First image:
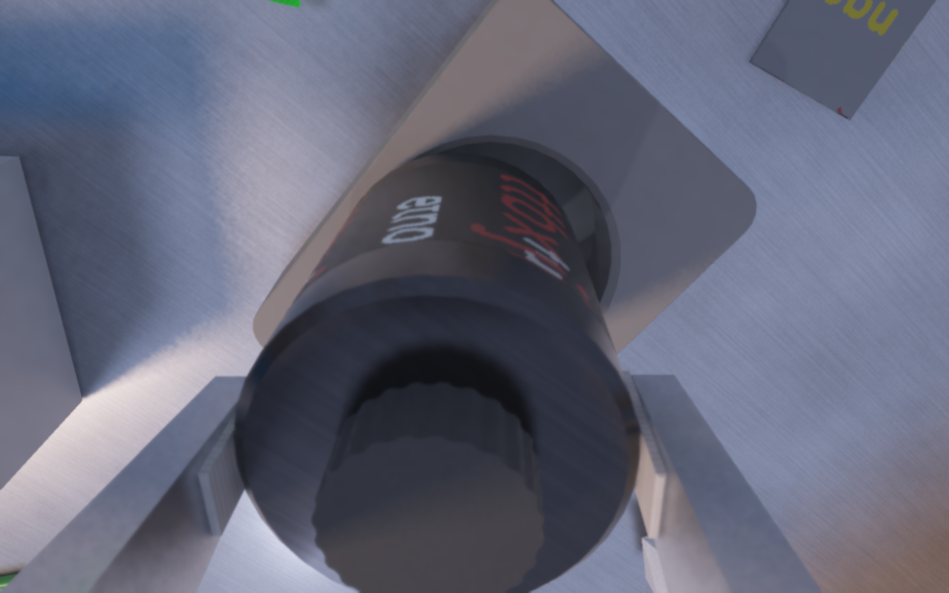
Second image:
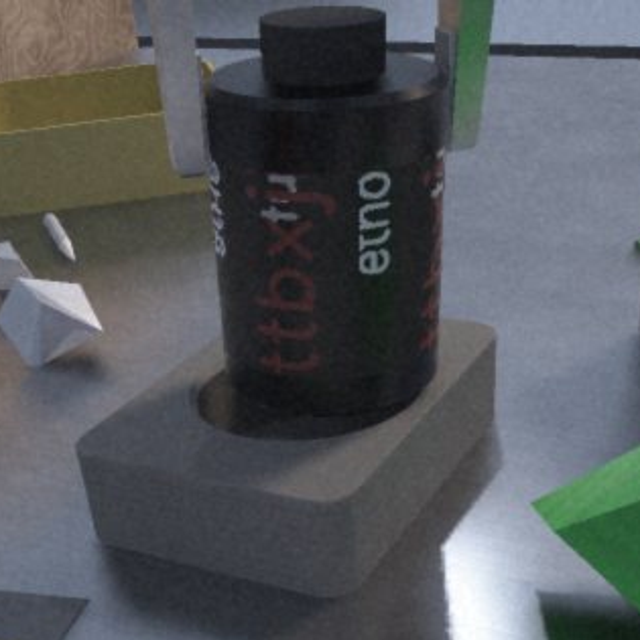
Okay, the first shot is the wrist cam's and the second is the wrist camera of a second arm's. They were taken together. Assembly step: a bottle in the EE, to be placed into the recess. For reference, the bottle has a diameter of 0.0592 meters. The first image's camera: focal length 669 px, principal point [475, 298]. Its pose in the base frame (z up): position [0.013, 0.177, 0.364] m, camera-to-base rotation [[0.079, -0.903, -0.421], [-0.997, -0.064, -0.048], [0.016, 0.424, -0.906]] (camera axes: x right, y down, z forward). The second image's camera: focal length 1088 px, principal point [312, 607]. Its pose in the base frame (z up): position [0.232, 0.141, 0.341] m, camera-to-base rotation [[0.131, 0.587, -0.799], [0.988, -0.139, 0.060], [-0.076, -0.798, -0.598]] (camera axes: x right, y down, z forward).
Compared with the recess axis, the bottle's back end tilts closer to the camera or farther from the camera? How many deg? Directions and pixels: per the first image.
closer, 0.8 deg
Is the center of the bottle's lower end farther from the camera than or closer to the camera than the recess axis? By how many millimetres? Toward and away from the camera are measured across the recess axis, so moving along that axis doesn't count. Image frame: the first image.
closer, 0.9 mm
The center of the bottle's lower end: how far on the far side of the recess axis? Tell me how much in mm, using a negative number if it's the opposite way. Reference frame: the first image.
-0.9
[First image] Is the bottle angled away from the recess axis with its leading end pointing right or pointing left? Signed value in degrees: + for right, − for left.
2.2
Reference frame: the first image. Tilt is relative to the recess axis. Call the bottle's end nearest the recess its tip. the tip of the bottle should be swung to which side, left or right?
left
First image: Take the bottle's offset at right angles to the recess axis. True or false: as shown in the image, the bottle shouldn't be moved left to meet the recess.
True
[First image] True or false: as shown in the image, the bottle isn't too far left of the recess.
False
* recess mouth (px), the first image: [489, 267]
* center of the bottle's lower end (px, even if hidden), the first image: [459, 269]
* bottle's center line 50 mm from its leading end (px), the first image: [447, 373]
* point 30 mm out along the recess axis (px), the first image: [494, 321]
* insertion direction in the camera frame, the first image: [-0.02, -0.42, 0.91]
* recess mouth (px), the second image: [305, 384]
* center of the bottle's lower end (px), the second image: [331, 371]
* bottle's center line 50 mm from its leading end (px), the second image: [326, 189]
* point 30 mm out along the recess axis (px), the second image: [296, 281]
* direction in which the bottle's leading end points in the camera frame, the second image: [0.03, 0.80, 0.60]
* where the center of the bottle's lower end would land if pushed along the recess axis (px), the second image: [332, 381]
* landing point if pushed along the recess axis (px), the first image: [459, 265]
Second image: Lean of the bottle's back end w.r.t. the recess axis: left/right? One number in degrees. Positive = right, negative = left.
2.4
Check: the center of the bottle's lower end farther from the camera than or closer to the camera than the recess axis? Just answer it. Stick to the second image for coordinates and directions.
farther
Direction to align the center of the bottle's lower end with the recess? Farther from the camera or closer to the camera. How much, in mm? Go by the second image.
closer, 0.7 mm
